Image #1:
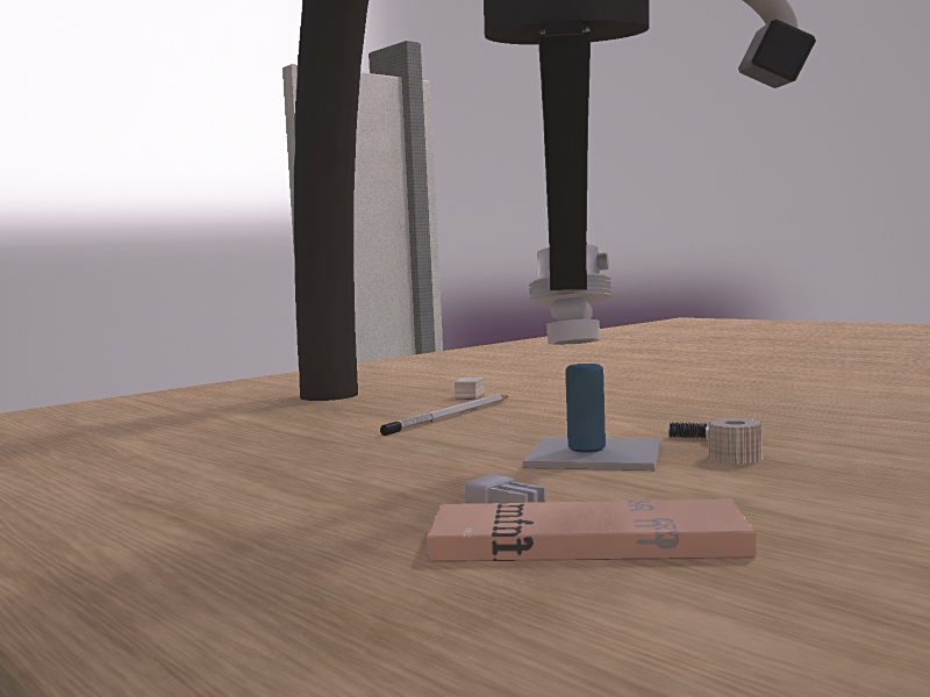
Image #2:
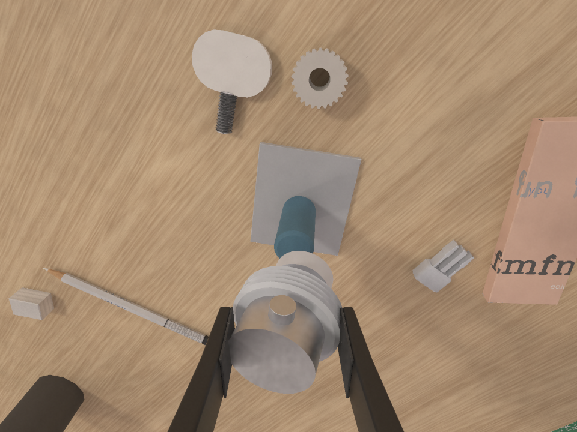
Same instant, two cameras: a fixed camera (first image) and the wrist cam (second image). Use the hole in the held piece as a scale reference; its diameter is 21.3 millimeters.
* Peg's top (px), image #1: [584, 365]
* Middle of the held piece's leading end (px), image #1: [574, 341]
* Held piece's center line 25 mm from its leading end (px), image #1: [570, 296]
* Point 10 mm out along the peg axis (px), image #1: [583, 347]
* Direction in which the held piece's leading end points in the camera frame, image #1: [0.06, 0.99, -0.10]
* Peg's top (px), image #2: [293, 249]
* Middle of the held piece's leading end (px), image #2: [304, 274]
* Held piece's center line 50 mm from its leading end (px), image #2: [270, 361]
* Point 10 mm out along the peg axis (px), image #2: [292, 261]
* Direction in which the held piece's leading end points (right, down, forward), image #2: [0.28, -0.48, 0.83]
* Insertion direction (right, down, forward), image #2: [0.09, -0.46, 0.89]
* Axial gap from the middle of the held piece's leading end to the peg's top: 14 mm
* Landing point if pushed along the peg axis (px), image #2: [305, 258]
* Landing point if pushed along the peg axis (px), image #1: [574, 367]
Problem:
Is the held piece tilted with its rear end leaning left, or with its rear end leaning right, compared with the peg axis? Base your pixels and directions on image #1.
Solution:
Left
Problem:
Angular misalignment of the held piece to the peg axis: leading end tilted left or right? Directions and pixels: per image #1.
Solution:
Right
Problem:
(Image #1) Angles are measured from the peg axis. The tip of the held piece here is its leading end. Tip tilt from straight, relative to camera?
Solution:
11° toward the camera.
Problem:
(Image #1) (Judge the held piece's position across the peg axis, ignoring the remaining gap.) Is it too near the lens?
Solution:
Yes
